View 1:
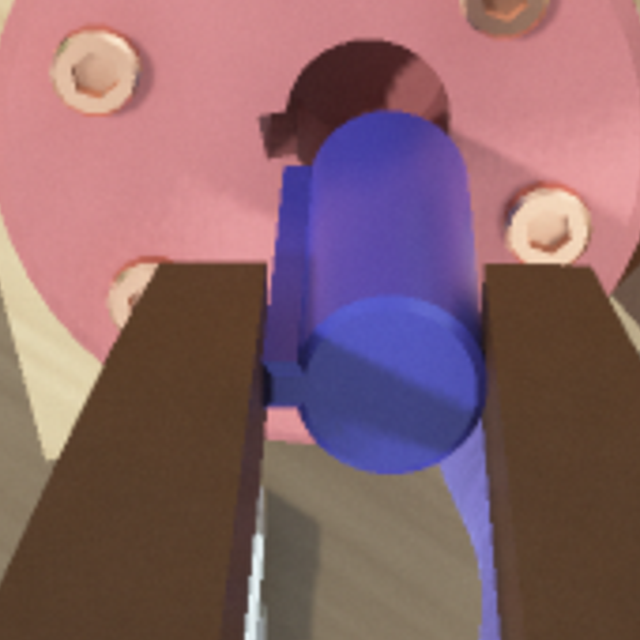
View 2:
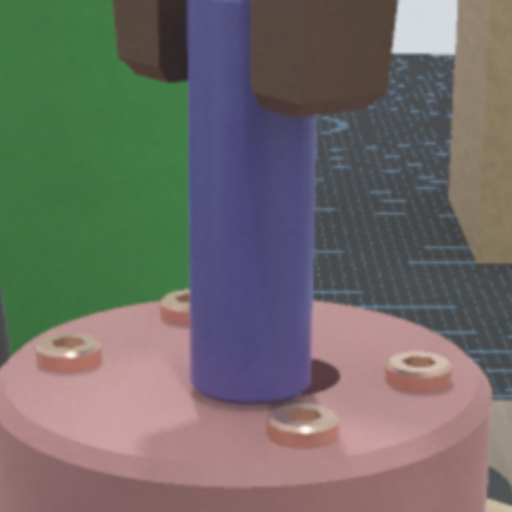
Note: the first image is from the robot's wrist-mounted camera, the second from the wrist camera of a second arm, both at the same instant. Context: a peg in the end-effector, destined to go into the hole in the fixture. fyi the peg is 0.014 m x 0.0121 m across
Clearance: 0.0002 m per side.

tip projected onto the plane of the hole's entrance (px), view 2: (250, 390)

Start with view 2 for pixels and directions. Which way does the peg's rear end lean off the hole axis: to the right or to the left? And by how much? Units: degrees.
0 degrees

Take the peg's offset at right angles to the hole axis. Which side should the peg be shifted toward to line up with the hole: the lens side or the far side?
the far side
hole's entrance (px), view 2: (279, 375)
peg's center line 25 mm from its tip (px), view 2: (252, 136)
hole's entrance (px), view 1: (368, 118)
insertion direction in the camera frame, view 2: [-0.02, 0.91, 0.41]
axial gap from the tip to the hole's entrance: 0.5 mm
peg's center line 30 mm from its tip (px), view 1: (390, 335)
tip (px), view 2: (250, 386)

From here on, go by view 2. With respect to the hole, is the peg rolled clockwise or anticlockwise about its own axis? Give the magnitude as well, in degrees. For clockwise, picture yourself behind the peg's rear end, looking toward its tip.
clockwise, 12 degrees

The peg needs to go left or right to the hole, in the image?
Right

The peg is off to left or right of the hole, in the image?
Left
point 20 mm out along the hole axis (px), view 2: (280, 183)
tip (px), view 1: (389, 183)
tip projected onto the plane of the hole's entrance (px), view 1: (389, 181)
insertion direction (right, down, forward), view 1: [-0.01, -0.32, 0.95]
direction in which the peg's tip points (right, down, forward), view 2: [-0.03, 0.92, 0.39]

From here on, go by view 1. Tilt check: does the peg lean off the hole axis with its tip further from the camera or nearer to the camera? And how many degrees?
further, 1 degree
